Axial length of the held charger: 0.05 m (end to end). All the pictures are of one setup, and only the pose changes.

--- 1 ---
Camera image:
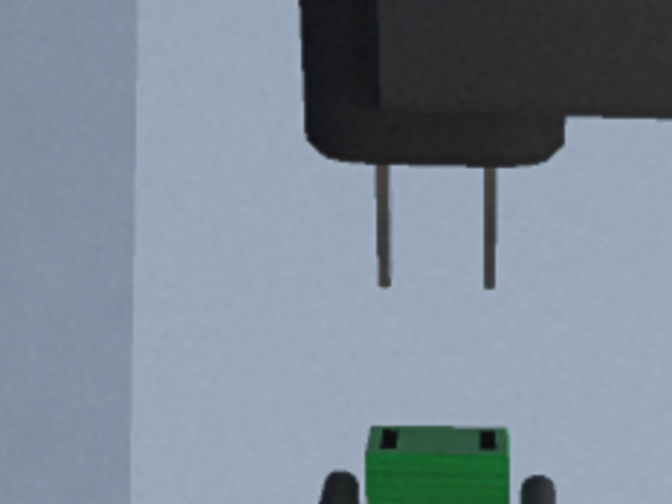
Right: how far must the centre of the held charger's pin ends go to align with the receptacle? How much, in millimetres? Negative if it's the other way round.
0.0

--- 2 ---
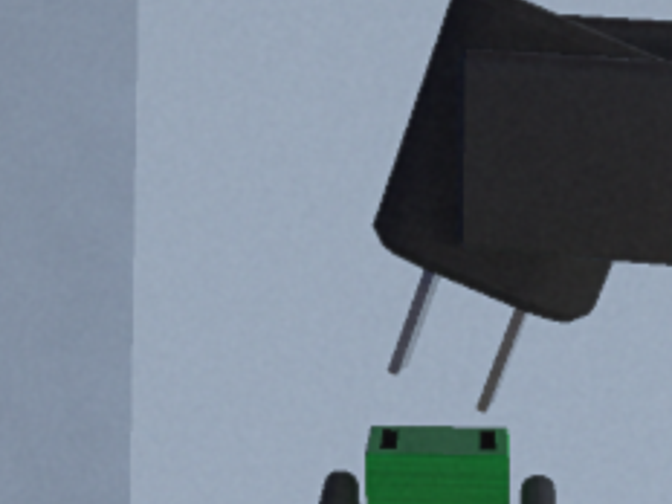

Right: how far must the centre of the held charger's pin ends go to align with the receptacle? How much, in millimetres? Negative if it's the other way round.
-0.3

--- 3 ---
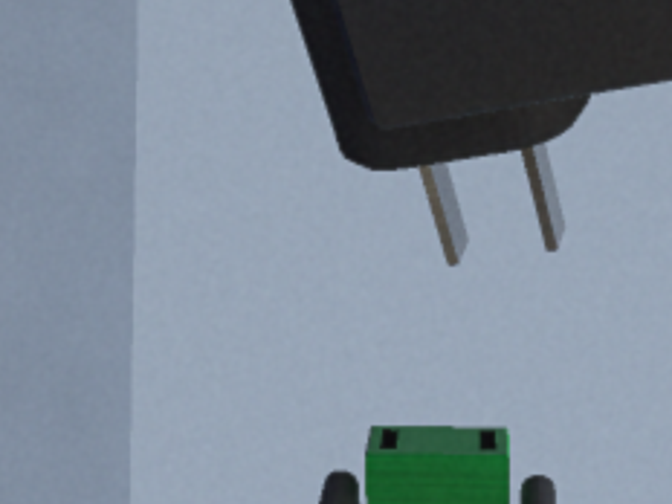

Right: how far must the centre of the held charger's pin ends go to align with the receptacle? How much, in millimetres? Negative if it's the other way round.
-8.6

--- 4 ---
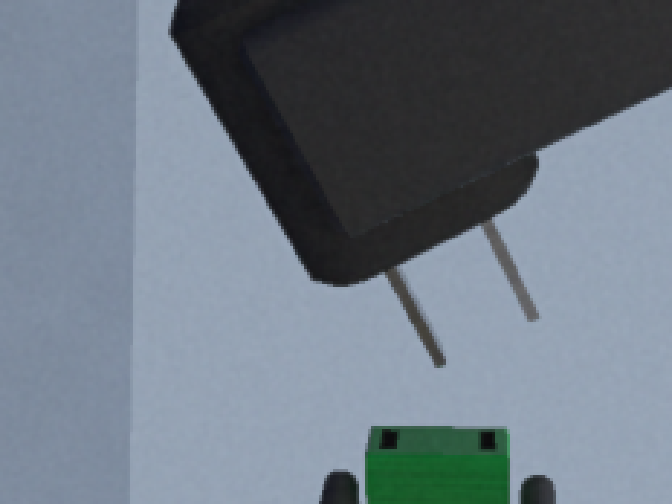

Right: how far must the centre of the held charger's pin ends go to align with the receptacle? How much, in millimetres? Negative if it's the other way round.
-6.0

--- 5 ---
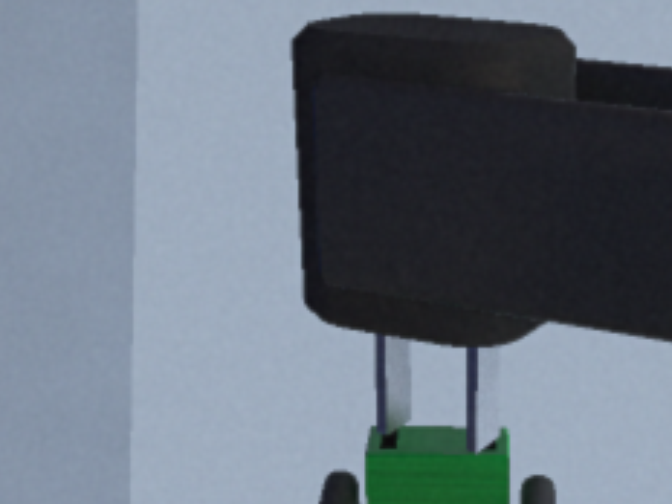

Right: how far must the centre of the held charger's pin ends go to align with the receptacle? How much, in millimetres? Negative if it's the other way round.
0.1

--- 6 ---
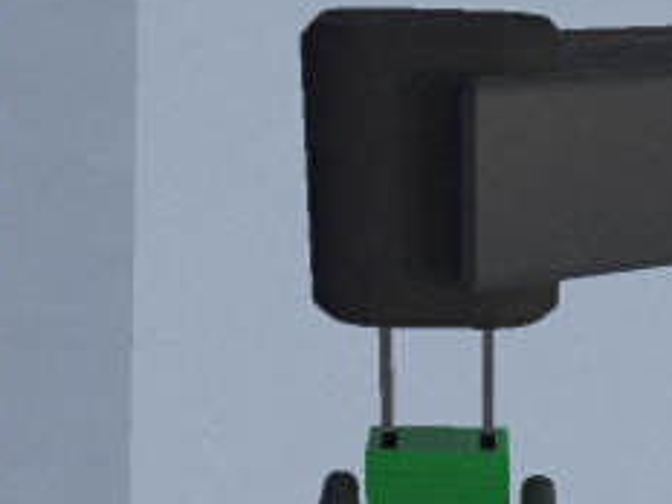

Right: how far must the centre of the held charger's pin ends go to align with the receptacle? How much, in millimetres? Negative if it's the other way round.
0.0

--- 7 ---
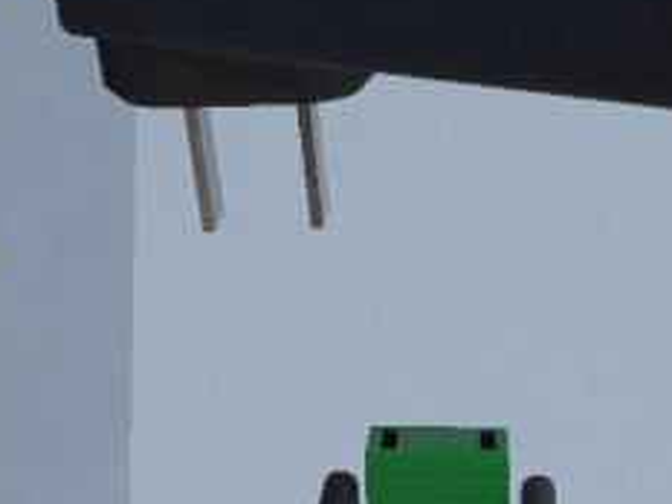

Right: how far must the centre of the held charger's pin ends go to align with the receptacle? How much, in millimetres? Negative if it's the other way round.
20.2

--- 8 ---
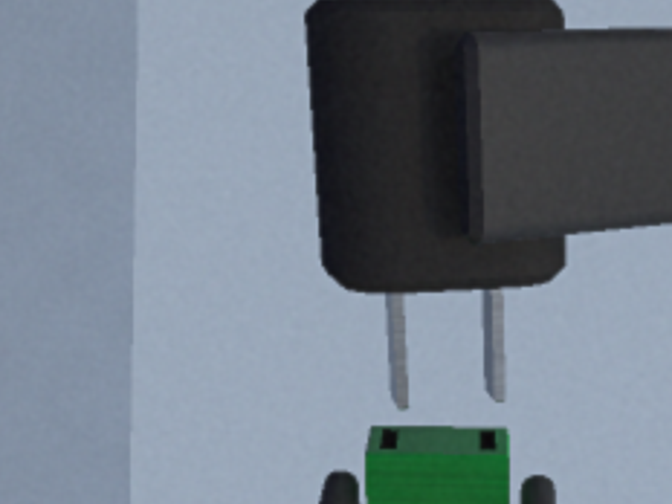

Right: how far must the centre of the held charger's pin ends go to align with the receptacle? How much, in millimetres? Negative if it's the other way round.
-1.2
